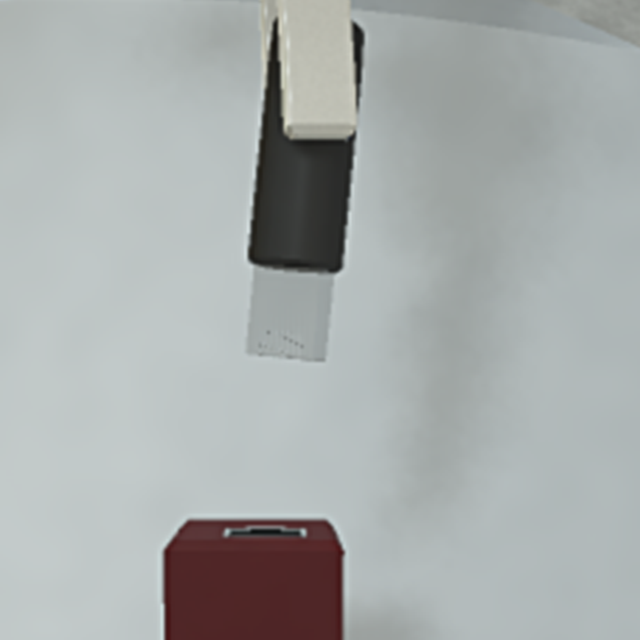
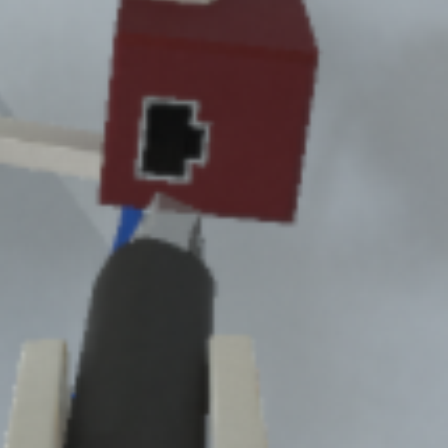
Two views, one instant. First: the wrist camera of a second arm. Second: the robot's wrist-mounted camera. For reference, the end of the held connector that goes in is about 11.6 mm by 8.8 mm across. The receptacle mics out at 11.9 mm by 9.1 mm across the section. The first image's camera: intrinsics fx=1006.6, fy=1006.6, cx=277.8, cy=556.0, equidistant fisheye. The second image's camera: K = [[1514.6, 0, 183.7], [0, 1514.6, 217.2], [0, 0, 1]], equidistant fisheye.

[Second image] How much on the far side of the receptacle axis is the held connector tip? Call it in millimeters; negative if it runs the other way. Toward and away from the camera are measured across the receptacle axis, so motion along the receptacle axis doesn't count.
3.4
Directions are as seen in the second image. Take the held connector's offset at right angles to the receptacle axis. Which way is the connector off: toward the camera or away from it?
Away from the camera, 3.4 mm.
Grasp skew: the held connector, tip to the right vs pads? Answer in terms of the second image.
yes
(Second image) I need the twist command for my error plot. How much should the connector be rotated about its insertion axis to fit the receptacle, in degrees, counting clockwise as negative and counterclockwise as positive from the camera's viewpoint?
22°
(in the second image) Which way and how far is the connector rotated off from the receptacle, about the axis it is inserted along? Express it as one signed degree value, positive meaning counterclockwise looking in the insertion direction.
-22°
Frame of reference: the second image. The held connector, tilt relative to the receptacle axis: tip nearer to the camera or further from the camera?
nearer
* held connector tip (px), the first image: (285, 357)
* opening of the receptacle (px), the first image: (265, 532)
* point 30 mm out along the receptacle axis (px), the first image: (265, 351)
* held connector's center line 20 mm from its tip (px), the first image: (297, 237)
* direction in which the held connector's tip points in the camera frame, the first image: [-0.10, 0.98, 0.19]
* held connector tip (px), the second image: (160, 233)
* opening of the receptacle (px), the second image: (166, 139)
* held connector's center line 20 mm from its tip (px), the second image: (151, 309)
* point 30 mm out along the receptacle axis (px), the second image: (164, 214)
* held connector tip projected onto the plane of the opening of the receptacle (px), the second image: (163, 160)
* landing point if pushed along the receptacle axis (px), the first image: (285, 533)
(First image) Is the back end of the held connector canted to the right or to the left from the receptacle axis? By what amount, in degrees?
6° right
